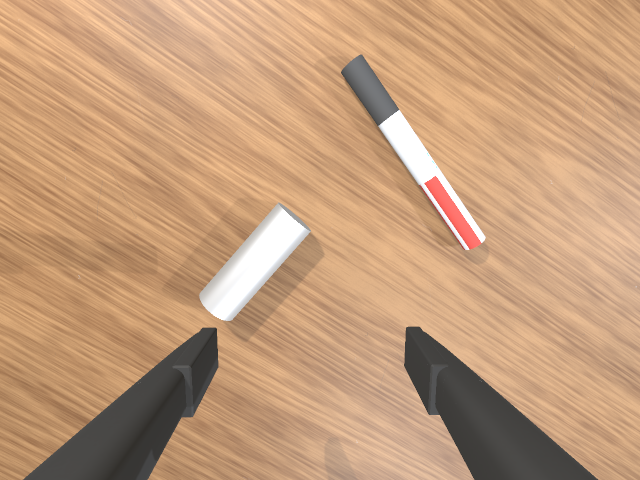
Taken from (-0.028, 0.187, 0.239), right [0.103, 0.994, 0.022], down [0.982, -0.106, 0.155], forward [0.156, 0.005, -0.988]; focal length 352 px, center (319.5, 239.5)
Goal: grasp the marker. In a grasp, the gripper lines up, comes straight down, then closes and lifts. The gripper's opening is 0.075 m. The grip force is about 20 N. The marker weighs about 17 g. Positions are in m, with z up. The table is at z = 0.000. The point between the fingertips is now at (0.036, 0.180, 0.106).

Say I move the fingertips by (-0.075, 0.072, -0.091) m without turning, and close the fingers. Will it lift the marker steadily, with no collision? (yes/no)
no
